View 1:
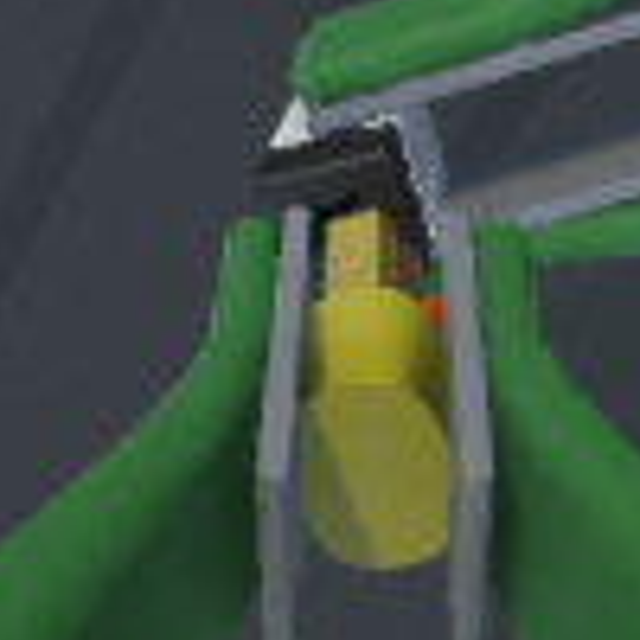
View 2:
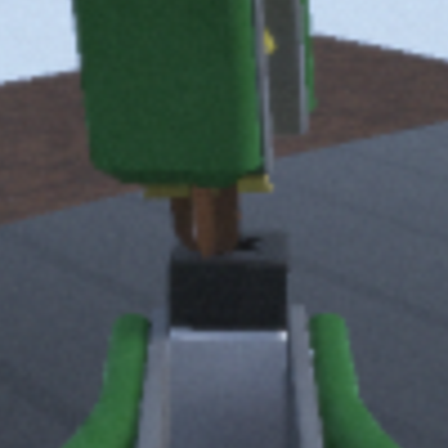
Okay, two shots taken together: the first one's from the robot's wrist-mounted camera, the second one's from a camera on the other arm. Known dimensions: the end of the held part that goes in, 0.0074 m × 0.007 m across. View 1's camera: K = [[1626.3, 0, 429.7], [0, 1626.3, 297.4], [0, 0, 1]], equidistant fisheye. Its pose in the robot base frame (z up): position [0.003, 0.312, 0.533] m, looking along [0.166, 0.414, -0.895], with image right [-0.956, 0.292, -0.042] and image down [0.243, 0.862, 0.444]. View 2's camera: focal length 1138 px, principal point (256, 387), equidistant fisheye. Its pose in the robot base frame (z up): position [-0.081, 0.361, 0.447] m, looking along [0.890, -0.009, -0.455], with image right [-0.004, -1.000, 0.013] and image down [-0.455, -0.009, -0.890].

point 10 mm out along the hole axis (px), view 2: (230, 152)
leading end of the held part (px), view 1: (376, 244)
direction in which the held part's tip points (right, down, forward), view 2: [0.07, 0.87, 0.50]
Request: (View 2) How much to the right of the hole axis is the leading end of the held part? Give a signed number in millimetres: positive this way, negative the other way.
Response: -1.9
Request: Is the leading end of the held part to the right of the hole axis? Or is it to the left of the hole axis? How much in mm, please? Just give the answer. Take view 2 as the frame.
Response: left, 1.9 mm
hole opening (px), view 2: (230, 244)
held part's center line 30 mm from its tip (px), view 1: (375, 447)
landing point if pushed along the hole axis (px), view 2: (212, 252)
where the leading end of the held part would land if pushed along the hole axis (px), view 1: (376, 242)
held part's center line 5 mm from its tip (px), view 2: (208, 202)
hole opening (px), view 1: (339, 231)
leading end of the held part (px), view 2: (212, 247)
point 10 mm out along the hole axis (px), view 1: (321, 284)
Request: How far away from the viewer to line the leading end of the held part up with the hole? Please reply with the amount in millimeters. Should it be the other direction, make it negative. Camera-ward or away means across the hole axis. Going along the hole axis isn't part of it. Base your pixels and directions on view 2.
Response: 2.8
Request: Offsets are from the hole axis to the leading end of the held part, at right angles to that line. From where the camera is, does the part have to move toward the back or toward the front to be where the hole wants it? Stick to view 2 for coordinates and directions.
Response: back
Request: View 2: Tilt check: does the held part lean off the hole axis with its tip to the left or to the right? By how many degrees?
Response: right, 5°
